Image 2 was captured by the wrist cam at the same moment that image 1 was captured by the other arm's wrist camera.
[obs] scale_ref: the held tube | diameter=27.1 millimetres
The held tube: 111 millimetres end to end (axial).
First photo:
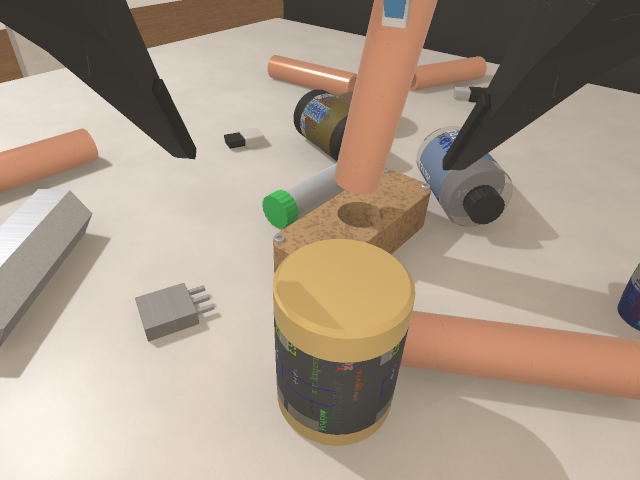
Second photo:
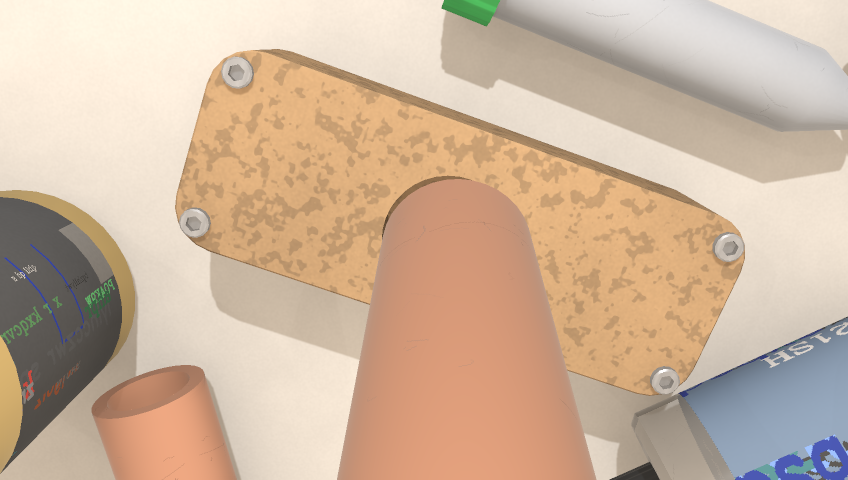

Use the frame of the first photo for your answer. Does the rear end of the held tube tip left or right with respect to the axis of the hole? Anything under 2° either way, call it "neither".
right
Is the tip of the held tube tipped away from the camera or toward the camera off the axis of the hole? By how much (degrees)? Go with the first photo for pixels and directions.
away, 3°
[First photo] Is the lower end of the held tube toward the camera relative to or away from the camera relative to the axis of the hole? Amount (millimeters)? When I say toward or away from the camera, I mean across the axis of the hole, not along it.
away, 1.9 mm
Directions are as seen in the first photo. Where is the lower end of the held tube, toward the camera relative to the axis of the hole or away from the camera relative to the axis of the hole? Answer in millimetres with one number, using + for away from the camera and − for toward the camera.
1.9
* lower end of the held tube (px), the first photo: [356, 180]
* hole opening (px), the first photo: [360, 214]
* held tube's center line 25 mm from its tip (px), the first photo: [366, 142]
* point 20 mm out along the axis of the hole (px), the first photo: [363, 186]
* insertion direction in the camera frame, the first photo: [-0.03, 0.79, 0.61]
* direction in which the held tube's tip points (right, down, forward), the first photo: [-0.17, 0.74, 0.66]
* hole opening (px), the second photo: [447, 240]
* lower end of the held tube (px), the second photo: [456, 249]
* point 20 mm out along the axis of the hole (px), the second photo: [450, 268]
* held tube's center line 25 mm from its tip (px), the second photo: [459, 318]
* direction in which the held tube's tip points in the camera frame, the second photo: [0.02, -0.40, 0.92]
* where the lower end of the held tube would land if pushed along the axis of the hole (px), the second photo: [452, 221]
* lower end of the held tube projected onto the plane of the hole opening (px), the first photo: [353, 211]
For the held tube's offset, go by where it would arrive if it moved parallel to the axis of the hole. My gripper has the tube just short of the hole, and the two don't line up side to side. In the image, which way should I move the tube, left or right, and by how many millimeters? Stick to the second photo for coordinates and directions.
Left, 0.9 mm
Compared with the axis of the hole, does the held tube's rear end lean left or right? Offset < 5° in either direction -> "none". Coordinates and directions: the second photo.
none
